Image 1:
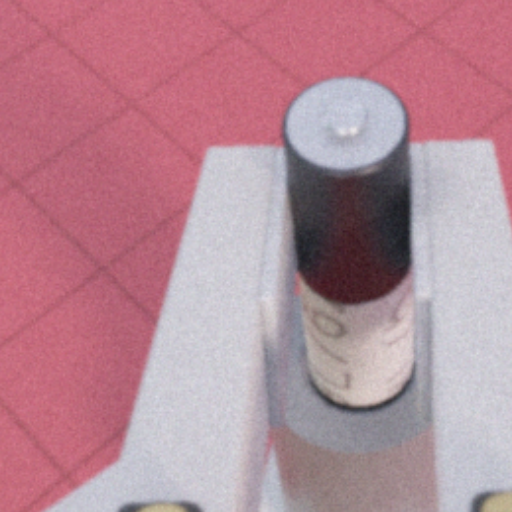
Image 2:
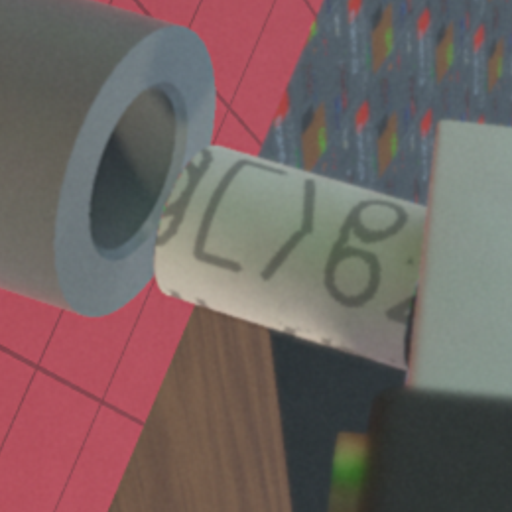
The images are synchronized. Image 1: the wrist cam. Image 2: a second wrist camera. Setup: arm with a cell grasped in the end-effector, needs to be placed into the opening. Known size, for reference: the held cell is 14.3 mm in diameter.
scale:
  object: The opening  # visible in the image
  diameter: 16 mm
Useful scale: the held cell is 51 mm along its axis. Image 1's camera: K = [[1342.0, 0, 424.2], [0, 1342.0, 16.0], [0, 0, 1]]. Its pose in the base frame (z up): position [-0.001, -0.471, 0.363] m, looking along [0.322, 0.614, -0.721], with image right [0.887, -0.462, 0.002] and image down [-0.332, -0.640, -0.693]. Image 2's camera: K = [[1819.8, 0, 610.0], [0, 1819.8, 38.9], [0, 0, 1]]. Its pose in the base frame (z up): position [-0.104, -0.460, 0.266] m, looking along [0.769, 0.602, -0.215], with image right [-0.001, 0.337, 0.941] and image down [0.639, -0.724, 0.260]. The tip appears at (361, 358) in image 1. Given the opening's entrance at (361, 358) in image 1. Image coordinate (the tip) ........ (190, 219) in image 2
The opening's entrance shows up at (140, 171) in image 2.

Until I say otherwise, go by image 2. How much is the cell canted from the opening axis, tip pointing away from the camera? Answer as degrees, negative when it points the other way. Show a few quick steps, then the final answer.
If it were straight, the cell would be seen about 67° from end-on
It's seen about 67° from end-on
Its back end leans 67 - 67 = 0°
Final answer: 0
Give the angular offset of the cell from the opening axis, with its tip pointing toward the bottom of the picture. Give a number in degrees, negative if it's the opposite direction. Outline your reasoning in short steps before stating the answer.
Tip at (190, 219)
20 mm back along its center line: (390, 280)
If it were straight, that would be at (389, 281)
The difference has a component of 1.9 px toward the top of the picture
At about 11.3 px/mm, that's 1.9 / 11.3 = 0.2 mm
Its back end leans asin(0.2 / 20) = 1° that way, so its tip points toward the bottom of the picture
Final answer: 1
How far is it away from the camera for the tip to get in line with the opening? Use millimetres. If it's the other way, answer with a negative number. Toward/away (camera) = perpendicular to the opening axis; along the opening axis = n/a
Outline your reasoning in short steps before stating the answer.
Image 2: tip at (190, 219), opening at (140, 171)
Image 1: tip at (361, 358), opening at (361, 358)
Let g be the gap along the axis, d the offset away from image 2's camera, and s the offset downward in image 2
s ≈ 2.8 mm
In image 2 it looks 5.7 mm out along the axis: 0.91 g + 0.42 d = 5.7
In image 1 it looks 0.0 mm across the axis (right is positive): 0.62 d + 0.78 s = 0.0
Solving: g = 7.9 mm, d = -3.5 mm
Final answer: 3.5
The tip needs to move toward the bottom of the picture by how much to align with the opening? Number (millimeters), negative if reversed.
-2.8
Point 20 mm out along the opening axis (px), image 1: (356, 281)
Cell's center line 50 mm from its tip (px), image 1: (345, 122)
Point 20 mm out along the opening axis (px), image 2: (331, 230)
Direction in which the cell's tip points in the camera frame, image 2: [-0.95, -0.25, 0.20]
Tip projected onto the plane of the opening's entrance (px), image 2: (114, 195)
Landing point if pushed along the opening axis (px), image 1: (362, 387)
